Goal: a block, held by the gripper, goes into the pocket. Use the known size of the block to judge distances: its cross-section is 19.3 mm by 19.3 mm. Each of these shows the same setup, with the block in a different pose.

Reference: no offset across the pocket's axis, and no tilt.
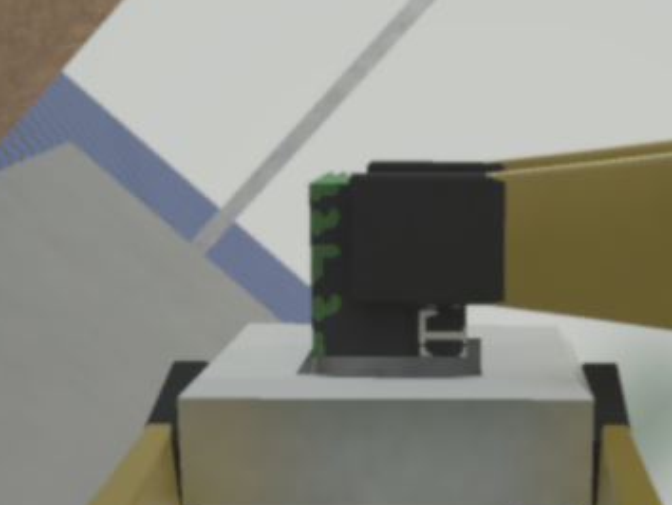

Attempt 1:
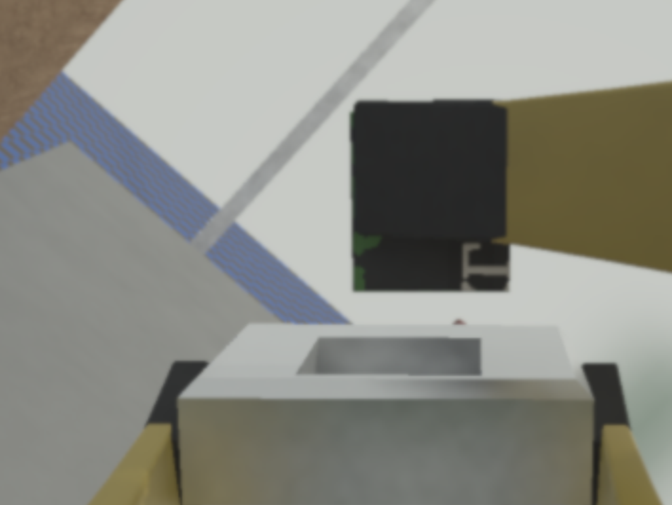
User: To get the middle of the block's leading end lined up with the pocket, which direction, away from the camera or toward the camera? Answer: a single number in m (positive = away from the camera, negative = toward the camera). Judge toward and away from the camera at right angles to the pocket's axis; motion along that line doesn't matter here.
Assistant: 0.002
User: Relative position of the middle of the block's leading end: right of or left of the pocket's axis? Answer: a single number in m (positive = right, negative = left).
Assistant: 0.005
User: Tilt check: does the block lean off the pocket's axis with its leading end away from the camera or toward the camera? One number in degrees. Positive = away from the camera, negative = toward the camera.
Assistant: 0
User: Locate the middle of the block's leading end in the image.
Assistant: [432, 280]
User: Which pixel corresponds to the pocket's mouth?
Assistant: [394, 354]

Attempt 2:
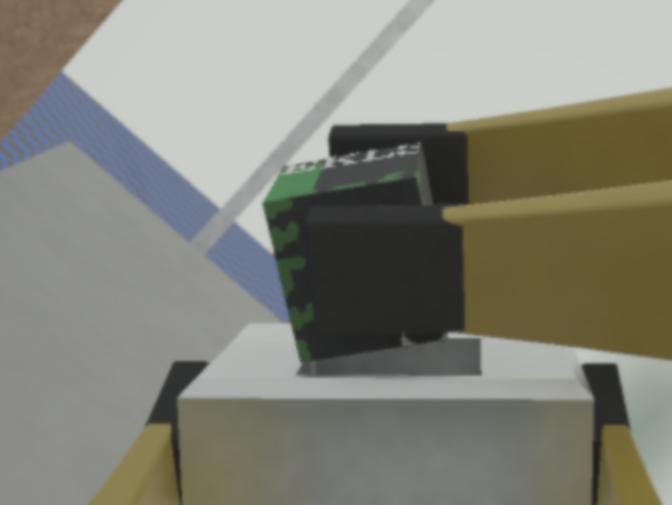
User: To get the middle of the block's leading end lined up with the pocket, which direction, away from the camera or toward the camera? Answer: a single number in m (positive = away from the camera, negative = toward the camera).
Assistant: -0.004
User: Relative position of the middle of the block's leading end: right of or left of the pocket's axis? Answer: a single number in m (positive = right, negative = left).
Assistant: -0.002
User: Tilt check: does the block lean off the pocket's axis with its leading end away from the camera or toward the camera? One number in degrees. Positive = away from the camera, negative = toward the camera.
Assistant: 9
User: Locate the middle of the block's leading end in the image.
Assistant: [378, 325]
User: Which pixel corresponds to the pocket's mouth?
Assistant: [394, 354]

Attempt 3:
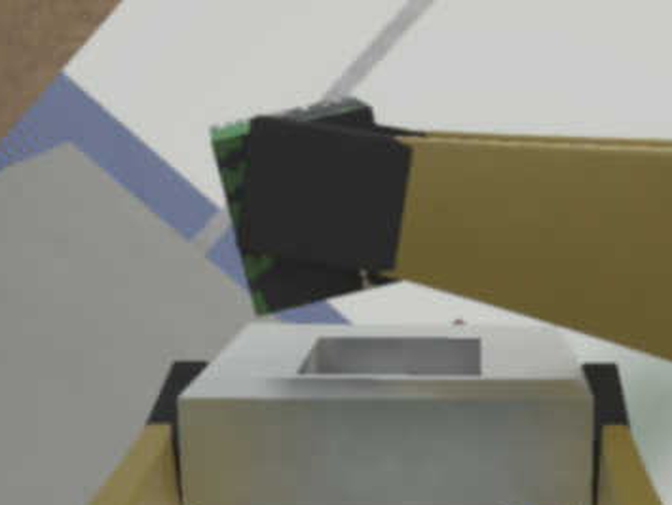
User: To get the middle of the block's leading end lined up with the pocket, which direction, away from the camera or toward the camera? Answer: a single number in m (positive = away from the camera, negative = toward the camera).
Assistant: 0.002
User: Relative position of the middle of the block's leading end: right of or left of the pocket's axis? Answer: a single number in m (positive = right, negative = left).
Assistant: -0.009
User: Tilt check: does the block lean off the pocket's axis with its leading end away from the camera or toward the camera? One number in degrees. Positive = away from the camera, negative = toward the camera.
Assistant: 5
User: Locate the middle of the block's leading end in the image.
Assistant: [326, 282]
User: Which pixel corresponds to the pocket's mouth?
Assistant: [394, 354]

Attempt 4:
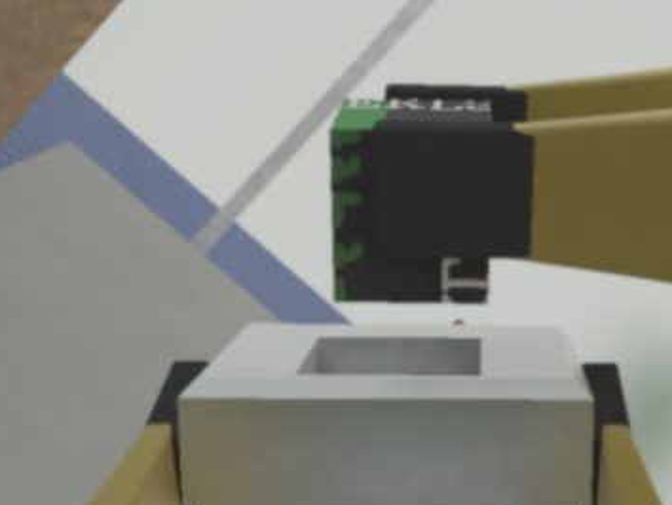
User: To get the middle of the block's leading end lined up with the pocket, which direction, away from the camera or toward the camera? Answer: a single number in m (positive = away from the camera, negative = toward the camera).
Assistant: 0.000
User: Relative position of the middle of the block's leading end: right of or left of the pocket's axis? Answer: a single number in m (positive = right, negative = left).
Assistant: 0.003
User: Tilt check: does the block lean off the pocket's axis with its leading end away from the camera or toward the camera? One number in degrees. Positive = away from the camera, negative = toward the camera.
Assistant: 10
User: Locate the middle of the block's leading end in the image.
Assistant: [414, 278]
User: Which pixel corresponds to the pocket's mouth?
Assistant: [394, 354]

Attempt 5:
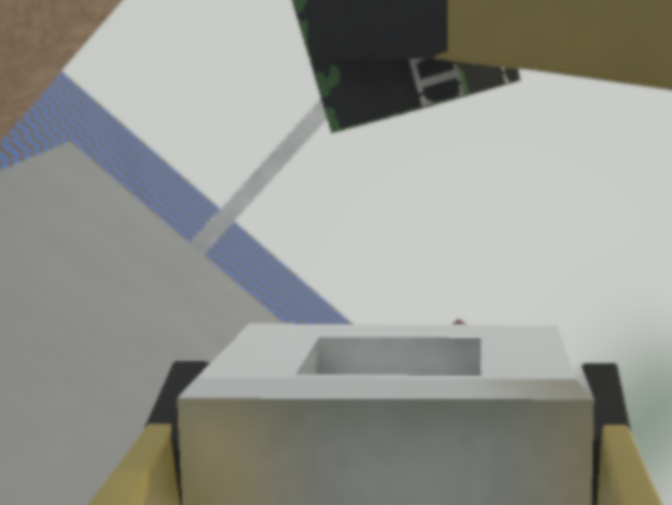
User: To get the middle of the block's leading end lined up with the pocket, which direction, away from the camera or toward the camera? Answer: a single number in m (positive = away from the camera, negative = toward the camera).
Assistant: -0.002
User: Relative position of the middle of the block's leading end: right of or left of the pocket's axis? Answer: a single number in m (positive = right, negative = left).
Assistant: 0.005
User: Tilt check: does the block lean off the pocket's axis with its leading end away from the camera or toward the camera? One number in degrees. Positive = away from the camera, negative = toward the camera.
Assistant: -2
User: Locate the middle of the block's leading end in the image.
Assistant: [429, 106]
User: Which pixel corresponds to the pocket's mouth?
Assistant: [394, 354]
